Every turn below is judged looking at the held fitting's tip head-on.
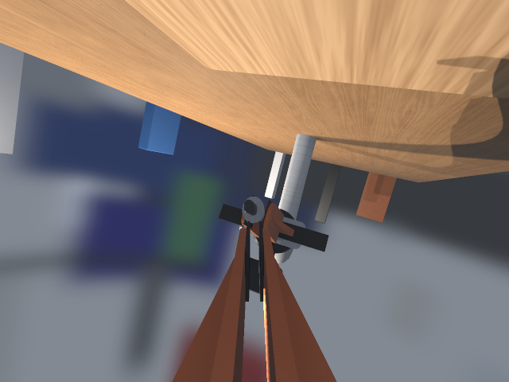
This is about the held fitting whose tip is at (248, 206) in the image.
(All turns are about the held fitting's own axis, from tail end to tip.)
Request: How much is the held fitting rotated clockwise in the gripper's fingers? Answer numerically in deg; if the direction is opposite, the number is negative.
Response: -16
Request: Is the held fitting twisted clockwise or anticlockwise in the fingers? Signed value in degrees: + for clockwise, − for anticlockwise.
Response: -16
